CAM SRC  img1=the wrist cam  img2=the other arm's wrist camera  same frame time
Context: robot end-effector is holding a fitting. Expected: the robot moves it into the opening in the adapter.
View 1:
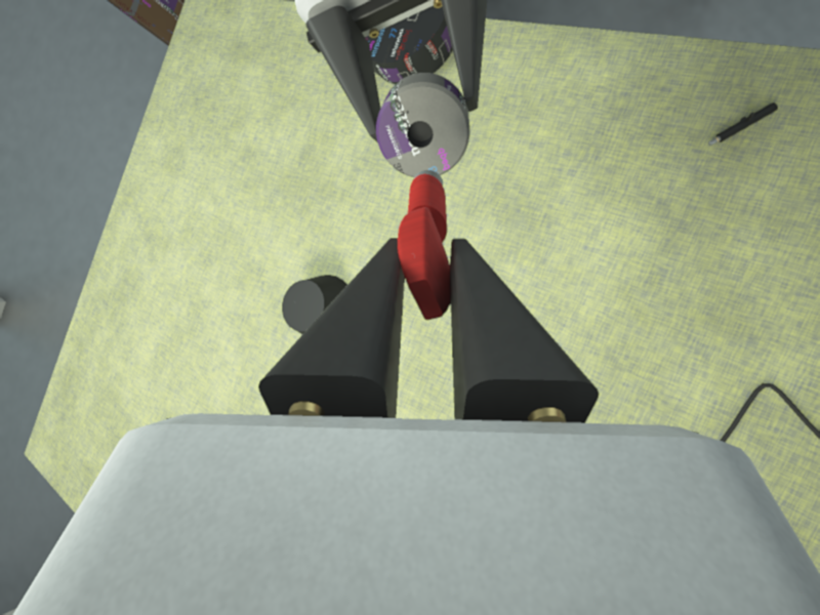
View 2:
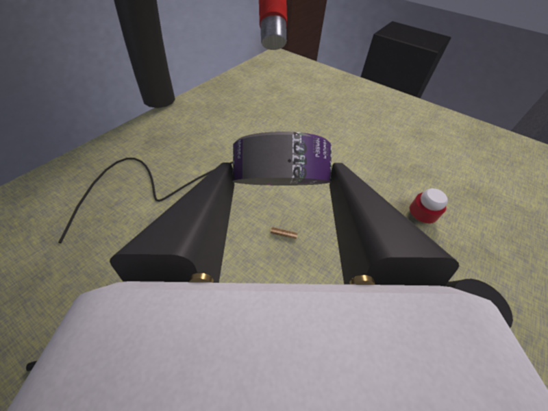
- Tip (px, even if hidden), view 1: (427, 184)
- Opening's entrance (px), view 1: (420, 134)
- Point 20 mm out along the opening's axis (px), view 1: (416, 153)
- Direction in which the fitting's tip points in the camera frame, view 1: [0.04, -0.68, 0.73]
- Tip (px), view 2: (273, 42)
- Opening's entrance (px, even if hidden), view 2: (284, 143)
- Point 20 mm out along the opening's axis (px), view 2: (284, 94)
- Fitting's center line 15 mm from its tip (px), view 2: (272, 7)
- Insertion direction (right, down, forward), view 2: [-0.01, 1.00, 0.01]
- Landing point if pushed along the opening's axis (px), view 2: (273, 145)
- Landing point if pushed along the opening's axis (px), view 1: (432, 138)
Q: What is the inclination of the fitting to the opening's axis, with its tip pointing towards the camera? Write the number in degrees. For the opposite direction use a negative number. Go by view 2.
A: 1
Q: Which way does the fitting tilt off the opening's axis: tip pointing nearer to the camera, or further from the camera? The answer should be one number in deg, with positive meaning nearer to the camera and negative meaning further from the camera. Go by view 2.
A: 1
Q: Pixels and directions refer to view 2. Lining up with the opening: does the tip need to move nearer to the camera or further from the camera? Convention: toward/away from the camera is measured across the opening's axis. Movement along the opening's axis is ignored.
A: Nearer
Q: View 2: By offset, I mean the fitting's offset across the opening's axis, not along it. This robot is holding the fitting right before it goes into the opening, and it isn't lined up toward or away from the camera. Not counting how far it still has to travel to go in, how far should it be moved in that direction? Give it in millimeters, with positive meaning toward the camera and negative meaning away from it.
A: +3 mm
